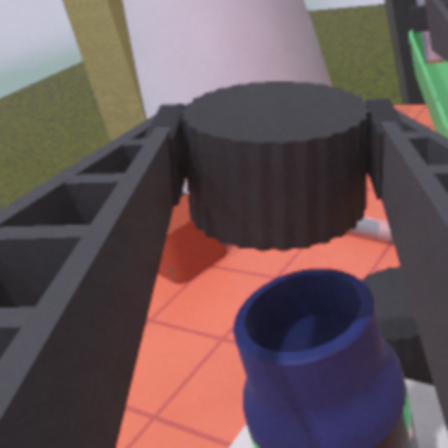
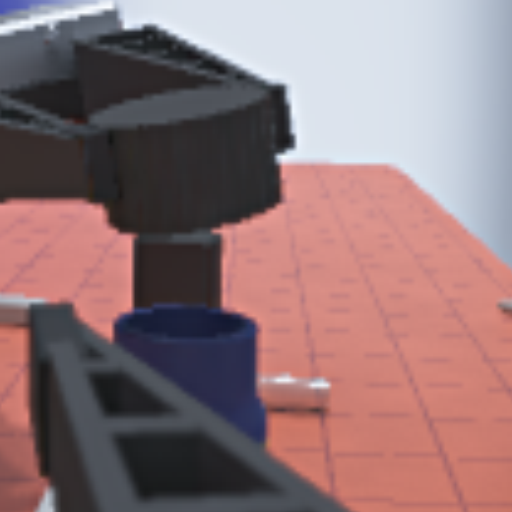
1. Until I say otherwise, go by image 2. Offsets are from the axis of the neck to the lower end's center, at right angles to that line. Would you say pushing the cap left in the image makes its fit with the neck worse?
No
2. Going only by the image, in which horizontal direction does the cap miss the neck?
Rightward
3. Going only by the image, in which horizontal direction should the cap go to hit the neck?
Leftward
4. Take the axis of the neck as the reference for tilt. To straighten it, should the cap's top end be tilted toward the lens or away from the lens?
Away from the lens, 6 degrees.
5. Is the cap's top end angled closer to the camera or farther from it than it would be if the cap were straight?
It's angled closer to the camera.
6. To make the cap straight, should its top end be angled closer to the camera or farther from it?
It should be angled farther from the camera.
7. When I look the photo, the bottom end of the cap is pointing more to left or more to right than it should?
right
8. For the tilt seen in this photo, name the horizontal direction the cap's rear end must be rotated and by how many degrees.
Right, 10°
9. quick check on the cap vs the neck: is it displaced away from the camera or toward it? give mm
toward the camera, 3.2 mm
